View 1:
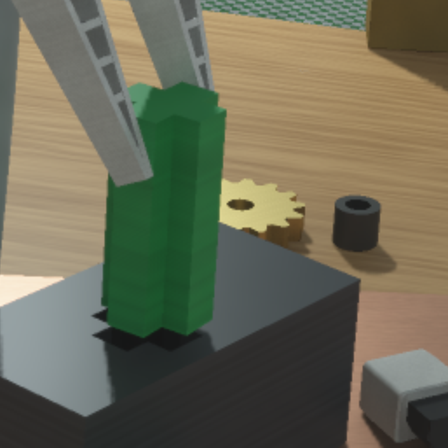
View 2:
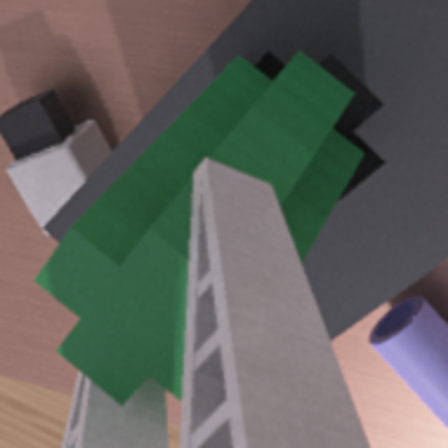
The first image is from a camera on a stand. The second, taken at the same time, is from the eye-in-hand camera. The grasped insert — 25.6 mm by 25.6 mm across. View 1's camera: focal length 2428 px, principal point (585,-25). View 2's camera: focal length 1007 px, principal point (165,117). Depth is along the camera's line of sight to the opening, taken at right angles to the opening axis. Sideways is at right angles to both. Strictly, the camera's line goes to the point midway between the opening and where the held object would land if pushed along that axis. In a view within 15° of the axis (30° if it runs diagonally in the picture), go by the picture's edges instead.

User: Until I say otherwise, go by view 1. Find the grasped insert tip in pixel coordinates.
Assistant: (156,312)
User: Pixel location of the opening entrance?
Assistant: (146,325)
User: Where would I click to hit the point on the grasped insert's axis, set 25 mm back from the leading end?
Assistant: (162,219)
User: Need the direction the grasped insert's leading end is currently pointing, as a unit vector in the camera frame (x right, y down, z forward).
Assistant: [-0.11, 0.94, 0.31]
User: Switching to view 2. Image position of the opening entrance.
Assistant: (304,127)
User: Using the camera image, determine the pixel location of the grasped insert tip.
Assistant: (282,126)
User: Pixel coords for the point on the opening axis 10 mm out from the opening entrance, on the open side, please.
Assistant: (285,153)
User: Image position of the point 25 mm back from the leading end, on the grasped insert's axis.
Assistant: (227,199)
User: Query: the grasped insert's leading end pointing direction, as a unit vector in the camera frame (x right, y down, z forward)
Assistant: [0.41, -0.41, 0.81]
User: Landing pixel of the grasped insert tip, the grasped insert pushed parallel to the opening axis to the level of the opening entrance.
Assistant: (291,114)
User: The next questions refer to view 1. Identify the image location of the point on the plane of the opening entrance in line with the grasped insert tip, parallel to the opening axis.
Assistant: (155,329)
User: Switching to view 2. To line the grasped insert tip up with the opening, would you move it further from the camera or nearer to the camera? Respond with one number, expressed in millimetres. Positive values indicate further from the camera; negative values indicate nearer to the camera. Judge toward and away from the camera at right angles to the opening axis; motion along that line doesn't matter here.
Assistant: 0.6
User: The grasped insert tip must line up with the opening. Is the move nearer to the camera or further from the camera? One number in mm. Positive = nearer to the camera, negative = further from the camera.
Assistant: -0.6
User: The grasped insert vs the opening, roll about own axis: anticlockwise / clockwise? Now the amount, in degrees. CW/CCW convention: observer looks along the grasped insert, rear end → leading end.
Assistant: anticlockwise, 7 deg
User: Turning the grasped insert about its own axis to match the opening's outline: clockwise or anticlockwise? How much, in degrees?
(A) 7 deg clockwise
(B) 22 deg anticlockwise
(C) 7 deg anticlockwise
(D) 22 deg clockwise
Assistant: A
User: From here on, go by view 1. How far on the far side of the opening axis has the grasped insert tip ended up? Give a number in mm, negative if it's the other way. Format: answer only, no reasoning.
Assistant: -2.1
